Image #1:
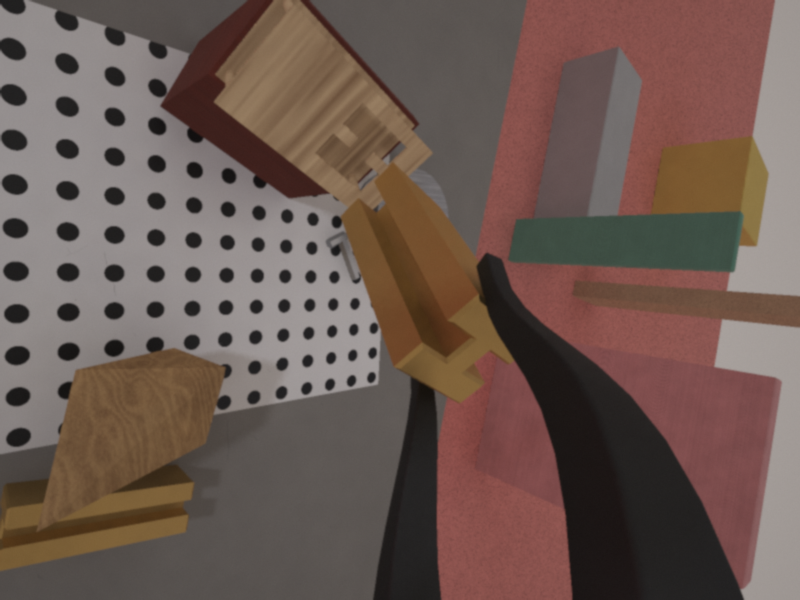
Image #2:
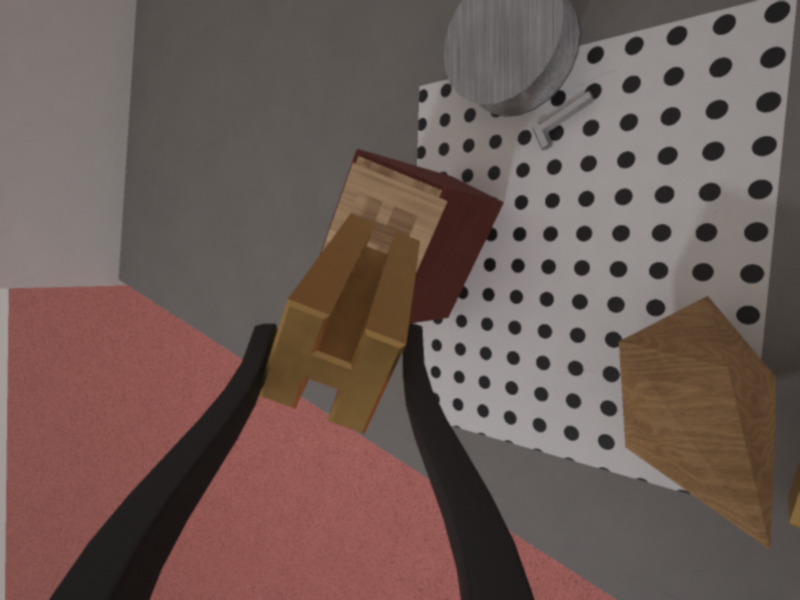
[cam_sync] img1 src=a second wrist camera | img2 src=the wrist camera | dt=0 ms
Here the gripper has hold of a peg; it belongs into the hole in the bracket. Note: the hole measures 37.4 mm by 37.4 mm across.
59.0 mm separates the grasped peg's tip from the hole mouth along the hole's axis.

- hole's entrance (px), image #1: (362, 150)
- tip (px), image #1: (390, 210)
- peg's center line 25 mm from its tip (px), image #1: (405, 237)
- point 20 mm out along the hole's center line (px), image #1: (369, 167)
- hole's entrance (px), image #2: (377, 233)
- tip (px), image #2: (373, 258)
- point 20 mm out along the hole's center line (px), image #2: (375, 241)
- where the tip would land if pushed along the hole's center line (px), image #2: (378, 229)
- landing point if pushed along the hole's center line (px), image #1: (365, 153)
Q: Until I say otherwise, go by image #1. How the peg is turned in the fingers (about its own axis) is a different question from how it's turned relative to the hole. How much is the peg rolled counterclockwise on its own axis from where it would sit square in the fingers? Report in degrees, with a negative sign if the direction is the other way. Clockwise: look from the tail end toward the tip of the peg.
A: -21
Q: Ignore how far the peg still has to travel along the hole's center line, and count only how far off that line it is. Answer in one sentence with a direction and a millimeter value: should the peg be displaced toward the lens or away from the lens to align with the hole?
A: It should be displaced 2 mm toward the lens.
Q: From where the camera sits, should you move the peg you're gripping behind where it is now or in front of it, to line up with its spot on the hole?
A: In front
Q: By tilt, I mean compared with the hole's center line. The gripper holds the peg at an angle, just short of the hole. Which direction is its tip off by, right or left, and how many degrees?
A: Left, 2 degrees
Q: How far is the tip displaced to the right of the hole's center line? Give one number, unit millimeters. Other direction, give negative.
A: 1
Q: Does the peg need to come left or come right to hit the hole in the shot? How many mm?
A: Left, 1 mm
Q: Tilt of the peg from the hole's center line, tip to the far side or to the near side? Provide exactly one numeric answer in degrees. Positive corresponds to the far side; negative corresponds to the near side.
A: 5
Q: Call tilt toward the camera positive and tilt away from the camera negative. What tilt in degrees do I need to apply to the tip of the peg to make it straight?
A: +5°
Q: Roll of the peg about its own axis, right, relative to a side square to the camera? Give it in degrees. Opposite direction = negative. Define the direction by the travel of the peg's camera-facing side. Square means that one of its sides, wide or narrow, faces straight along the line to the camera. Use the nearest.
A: -18
